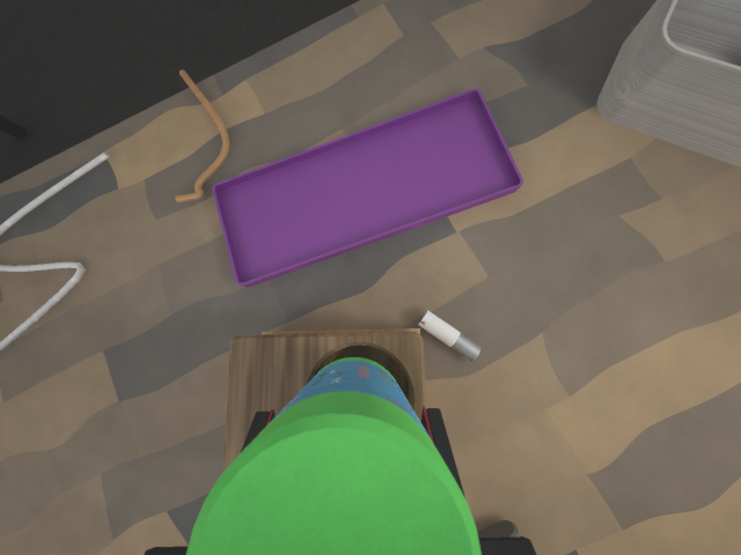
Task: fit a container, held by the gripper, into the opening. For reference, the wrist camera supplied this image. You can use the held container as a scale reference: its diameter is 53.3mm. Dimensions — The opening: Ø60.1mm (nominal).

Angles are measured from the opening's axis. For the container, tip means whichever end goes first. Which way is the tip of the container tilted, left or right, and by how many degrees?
Left, 6 degrees

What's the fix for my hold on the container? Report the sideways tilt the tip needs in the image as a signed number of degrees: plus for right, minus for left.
6°

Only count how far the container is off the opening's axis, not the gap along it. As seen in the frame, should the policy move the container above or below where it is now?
Above

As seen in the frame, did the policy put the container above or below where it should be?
Below

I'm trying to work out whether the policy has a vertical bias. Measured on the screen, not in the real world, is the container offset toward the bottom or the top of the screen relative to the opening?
Bottom

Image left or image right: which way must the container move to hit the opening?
Image right
